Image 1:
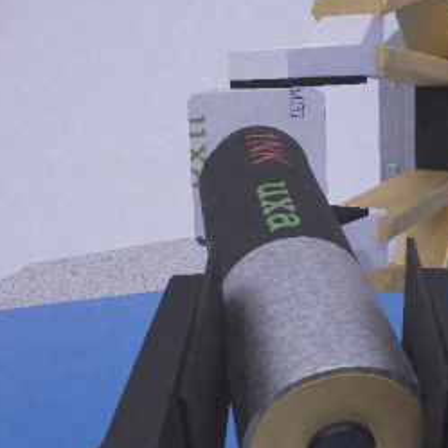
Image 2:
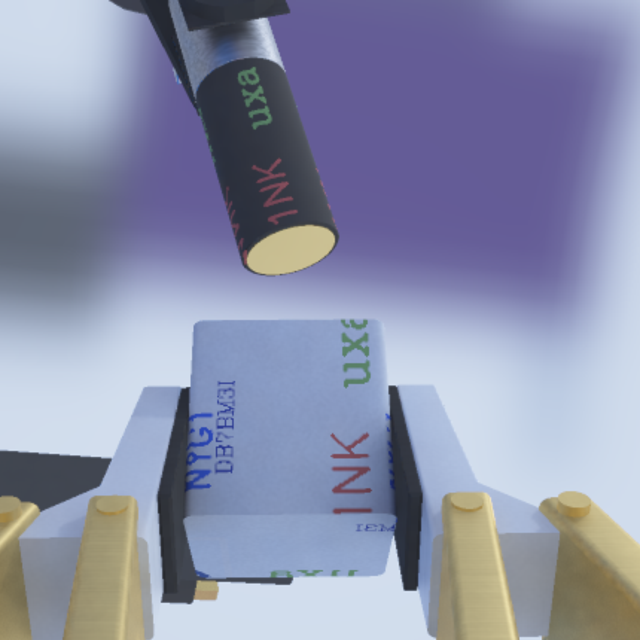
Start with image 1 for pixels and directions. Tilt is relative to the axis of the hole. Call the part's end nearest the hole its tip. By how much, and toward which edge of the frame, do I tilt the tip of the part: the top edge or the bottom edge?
14° toward the bottom edge

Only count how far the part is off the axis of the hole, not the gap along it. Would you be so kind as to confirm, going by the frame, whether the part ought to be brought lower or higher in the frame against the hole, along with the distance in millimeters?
Lower, 2.5 mm

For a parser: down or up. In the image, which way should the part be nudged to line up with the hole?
down

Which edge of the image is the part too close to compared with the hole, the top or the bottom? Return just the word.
top

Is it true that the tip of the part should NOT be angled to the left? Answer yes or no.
yes
